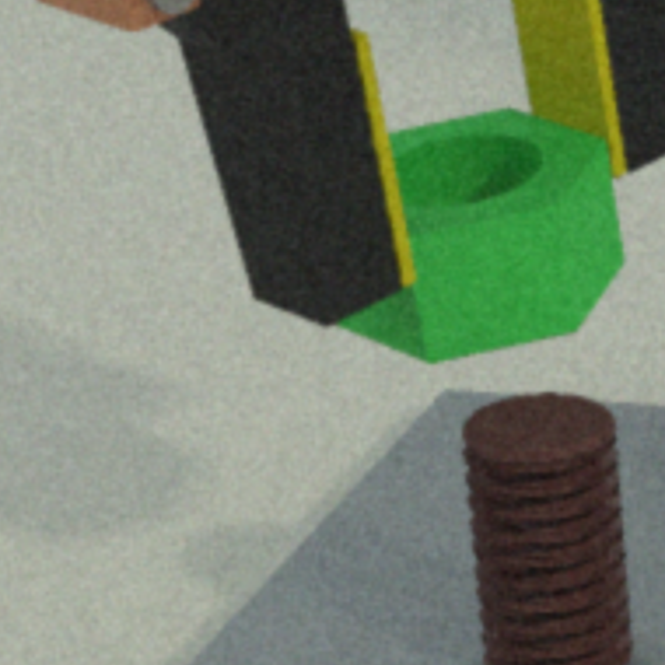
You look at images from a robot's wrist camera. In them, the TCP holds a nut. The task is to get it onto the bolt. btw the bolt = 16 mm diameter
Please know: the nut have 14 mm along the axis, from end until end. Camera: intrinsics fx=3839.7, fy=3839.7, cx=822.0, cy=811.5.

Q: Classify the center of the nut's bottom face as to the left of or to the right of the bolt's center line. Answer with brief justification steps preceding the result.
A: Lower end at x=481, y=296, bolt at x=537, y=421
Gap along the axis ≈ 11.7 mm
Pushed straight on, it lands at x=491, y=404
Its miss has a component of 44.6 px to the left
Scale that way ≈ 10.0 px/mm
Offset = 44.6 / 10.0 = 4.5 mm
Answer: Left

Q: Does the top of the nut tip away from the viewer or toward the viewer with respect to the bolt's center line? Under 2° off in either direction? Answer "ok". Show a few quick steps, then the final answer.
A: Lower end at x=481, y=296
10 mm back along its center line: x=464, y=204
If it were straight, that would be at x=472, y=200
The difference has a component of 2.5 px toward the viewer
At about 3.51 px/mm, that's 2.5 / 3.51 = 0.7 mm
Its top leans asin(0.7 / 10) = 4° that way, so its lower end points away from the viewer
Answer: Toward

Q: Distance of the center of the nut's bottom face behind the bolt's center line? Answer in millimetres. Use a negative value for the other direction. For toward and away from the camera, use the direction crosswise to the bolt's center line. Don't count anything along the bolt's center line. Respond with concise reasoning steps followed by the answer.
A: Lower end at x=481, y=296, bolt at x=537, y=421
Gap along the axis ≈ 11.7 mm
Pushed straight on, it lands at x=491, y=404
Its miss has a component of 20.6 px away from the viewer
Scale that way ≈ 3.92 px/mm
Offset = 20.6 / 3.92 = 5.3 mm
Answer: 5.3

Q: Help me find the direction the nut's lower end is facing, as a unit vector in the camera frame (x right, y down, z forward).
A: [0.12, 0.83, 0.55]
